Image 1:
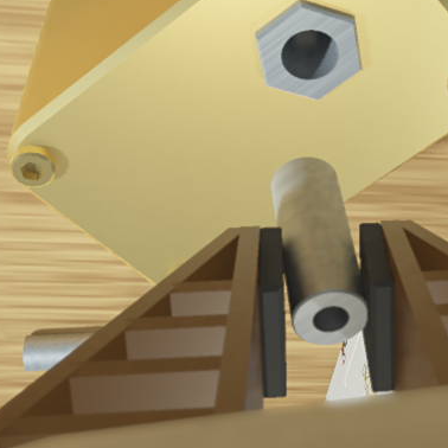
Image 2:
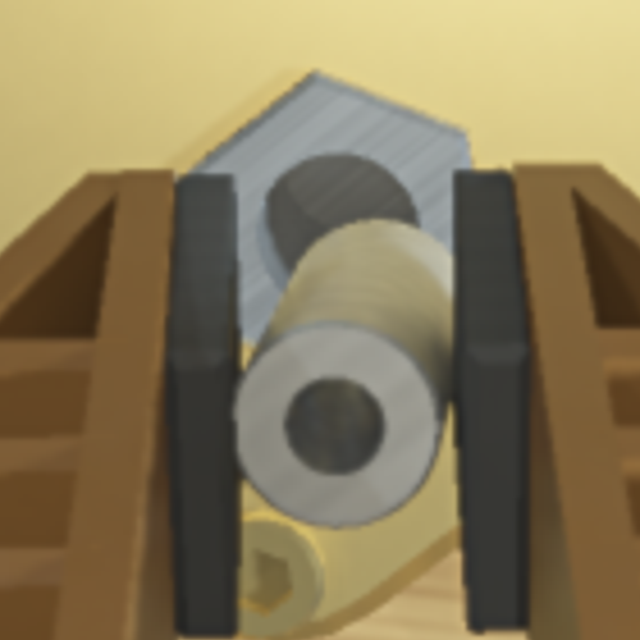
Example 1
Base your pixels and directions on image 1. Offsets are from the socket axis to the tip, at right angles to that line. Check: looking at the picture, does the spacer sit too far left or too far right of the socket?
Too far left

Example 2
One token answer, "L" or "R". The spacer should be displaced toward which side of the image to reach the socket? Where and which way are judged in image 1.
R

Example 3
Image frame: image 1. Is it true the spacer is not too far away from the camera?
No

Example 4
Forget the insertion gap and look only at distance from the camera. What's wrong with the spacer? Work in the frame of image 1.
Too far from the camera.

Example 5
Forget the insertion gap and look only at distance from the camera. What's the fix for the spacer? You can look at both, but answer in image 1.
Move it toward the camera.

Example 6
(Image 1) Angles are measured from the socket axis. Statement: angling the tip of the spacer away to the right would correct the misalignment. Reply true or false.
true

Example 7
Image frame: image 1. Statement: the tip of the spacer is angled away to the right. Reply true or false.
false
